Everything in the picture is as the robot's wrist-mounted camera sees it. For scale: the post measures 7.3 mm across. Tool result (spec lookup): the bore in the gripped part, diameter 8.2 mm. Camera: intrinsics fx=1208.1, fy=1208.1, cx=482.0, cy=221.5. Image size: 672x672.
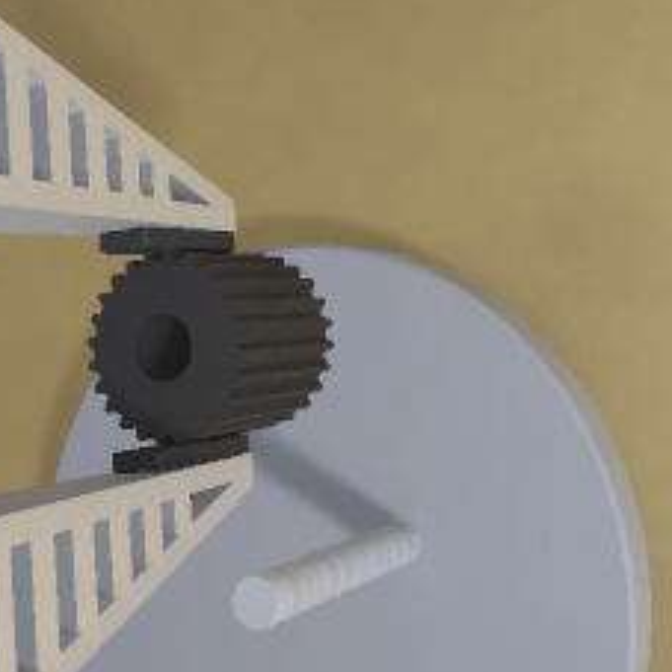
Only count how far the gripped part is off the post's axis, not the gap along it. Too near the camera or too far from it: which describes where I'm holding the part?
Too near the camera.
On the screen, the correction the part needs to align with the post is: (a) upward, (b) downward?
(b) downward
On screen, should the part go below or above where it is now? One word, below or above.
below
